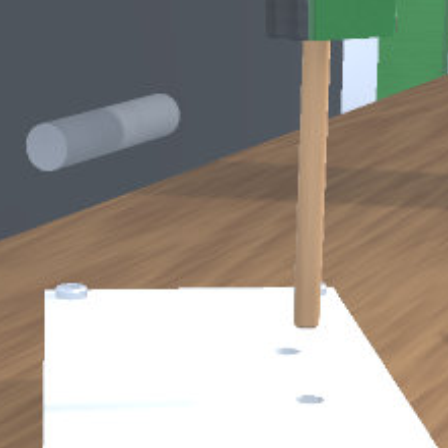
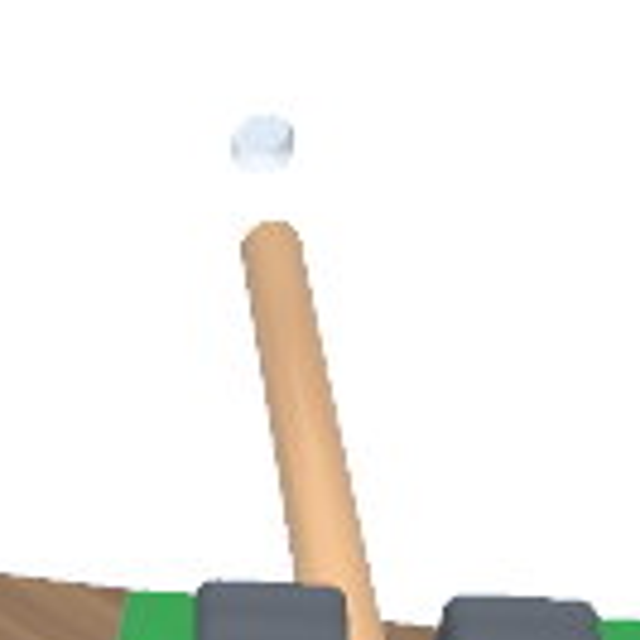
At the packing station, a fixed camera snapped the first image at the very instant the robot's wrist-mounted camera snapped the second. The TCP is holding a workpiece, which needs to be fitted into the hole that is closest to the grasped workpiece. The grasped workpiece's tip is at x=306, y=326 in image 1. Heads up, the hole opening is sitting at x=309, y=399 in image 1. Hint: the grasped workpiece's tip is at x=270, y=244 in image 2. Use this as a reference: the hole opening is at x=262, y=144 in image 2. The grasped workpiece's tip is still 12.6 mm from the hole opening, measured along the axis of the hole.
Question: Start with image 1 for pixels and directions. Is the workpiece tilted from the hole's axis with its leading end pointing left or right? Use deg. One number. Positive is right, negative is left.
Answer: 0
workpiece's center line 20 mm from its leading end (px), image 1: x=310, y=207
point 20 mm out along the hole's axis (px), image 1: x=312, y=283
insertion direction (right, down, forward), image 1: [0.01, 0.95, 0.31]
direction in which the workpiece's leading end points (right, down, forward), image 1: [0.00, 0.95, 0.31]
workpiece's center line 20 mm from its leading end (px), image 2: x=302, y=413
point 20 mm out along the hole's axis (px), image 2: x=290, y=293
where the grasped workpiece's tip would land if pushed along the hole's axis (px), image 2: x=254, y=153
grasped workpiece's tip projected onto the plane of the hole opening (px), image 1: x=304, y=398
